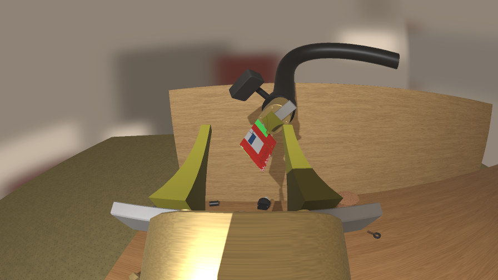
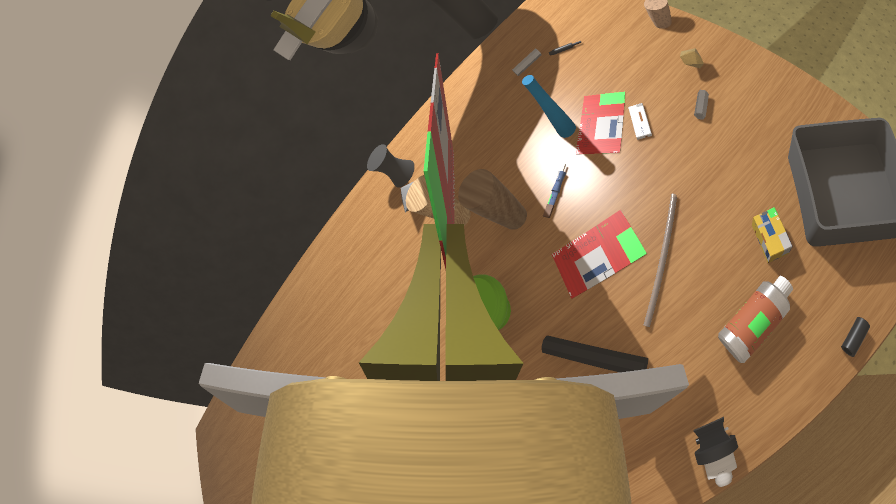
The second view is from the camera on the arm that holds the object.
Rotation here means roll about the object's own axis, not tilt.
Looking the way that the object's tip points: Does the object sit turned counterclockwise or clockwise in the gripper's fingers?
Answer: counterclockwise
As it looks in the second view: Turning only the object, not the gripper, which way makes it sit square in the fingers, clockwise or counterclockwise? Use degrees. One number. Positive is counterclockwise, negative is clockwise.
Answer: -8
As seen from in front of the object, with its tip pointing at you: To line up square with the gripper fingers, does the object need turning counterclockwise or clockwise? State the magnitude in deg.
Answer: counterclockwise, 8°
